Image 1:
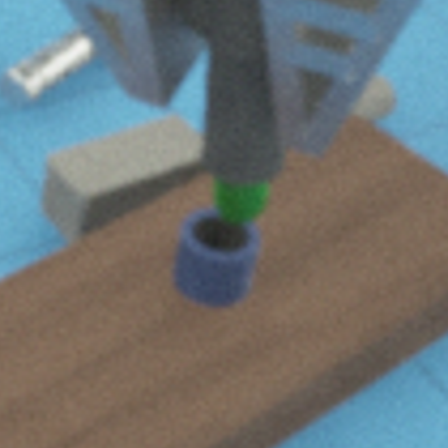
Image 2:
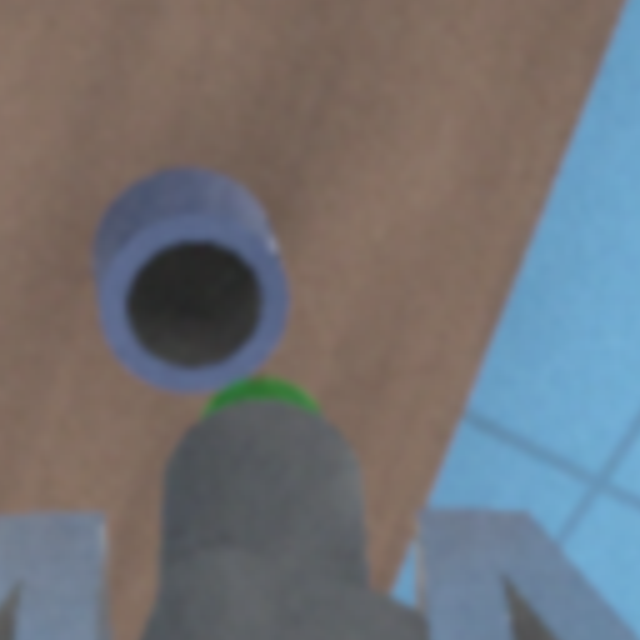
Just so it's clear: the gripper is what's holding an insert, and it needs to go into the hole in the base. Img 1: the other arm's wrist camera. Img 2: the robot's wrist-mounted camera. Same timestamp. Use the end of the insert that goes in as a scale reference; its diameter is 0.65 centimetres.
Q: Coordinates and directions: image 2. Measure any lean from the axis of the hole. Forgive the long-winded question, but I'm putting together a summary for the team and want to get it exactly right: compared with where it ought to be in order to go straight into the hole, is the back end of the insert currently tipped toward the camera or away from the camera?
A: Away
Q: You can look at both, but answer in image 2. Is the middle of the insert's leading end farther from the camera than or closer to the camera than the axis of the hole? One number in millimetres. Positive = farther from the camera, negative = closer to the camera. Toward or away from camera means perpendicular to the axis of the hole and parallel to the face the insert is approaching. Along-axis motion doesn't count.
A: 4.1
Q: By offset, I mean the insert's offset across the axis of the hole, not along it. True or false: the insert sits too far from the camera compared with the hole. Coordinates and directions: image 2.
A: True
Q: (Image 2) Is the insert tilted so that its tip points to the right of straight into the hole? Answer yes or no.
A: yes
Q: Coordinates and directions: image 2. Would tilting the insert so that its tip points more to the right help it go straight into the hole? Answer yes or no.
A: no
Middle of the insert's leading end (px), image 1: (239,210)
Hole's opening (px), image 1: (221,233)
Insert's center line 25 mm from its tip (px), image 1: (252,37)
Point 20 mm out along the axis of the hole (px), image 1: (248,104)
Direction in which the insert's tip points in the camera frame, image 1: [0.00, 0.78, 0.62]
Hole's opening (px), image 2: (194,304)
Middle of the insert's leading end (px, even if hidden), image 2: (261,419)
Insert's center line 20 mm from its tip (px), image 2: (263,615)
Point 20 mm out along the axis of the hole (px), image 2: (229,455)
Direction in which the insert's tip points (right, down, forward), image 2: [0.05, -0.47, 0.88]
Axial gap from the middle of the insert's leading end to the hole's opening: 7.5 mm
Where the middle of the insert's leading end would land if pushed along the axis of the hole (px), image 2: (246,365)
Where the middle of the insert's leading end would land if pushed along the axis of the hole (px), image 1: (228,257)
